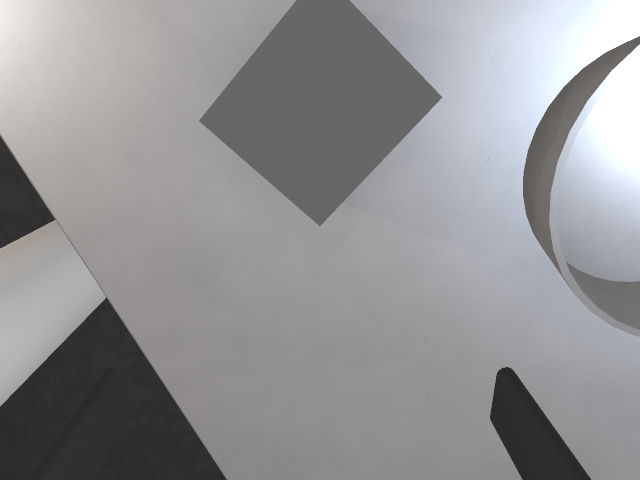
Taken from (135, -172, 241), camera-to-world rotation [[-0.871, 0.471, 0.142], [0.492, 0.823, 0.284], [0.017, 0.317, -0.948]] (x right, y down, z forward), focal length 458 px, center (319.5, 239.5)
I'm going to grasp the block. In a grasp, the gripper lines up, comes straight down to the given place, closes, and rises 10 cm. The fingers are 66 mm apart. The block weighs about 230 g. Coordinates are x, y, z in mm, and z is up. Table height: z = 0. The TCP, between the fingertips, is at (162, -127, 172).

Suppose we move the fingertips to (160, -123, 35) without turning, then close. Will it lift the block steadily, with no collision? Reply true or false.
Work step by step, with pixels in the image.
Open fingertips: (247, 211) and (389, 212)
Their height above the table: 35 mm
Way in: clear.
The fingers overlap it by 22 mm from their tips.
They meet a corner or a slope.
That's too steep for friction to hold.
Answer: false

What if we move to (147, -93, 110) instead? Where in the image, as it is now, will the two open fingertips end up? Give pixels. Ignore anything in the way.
(301, 332) and (505, 332)
